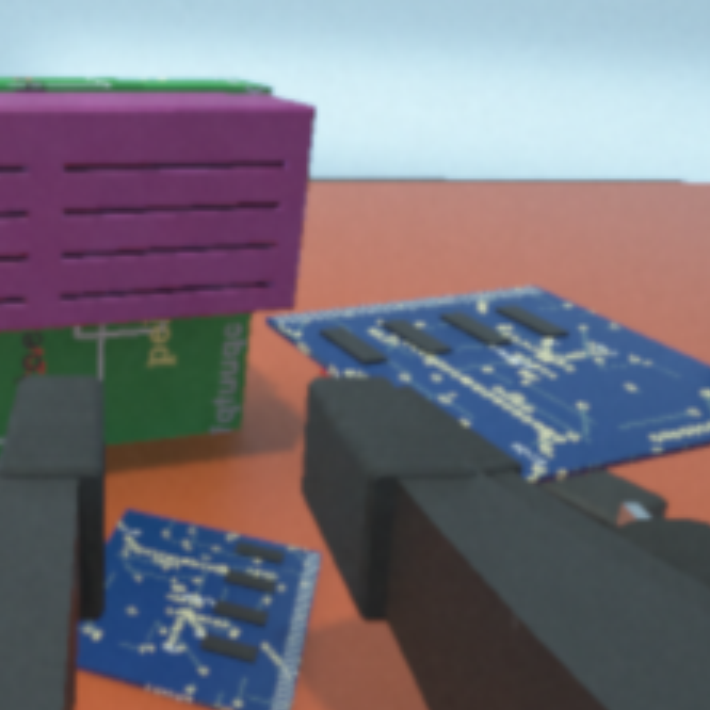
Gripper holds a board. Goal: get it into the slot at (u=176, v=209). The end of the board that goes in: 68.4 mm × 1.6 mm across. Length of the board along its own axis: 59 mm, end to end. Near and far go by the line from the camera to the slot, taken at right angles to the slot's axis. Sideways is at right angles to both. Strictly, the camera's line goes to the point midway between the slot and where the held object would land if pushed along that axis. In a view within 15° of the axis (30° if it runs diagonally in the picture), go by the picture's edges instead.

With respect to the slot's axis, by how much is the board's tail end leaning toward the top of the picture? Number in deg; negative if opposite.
-1

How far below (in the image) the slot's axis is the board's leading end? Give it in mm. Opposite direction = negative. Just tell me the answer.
-7.9

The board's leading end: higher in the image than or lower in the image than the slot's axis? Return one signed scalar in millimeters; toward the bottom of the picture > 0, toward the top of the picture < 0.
-7.9

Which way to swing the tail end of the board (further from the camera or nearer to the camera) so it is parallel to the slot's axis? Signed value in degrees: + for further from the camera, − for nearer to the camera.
-5

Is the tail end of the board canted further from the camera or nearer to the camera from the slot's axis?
further

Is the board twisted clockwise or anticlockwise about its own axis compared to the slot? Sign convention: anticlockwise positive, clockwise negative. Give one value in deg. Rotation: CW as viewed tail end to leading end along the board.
+1

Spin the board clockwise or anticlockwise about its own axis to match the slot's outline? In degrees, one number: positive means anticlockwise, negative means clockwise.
-1

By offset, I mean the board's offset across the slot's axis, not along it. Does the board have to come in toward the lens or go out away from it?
in

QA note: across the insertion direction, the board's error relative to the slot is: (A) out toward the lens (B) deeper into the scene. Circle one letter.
B

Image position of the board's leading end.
[408, 303]

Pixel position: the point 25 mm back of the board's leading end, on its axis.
[498, 354]

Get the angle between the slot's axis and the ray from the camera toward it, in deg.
26

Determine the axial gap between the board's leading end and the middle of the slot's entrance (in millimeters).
88.6

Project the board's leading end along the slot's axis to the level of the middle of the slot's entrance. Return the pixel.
[226, 207]

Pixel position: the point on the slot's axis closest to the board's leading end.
[340, 309]

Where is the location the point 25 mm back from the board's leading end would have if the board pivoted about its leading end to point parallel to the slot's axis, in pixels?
[492, 348]
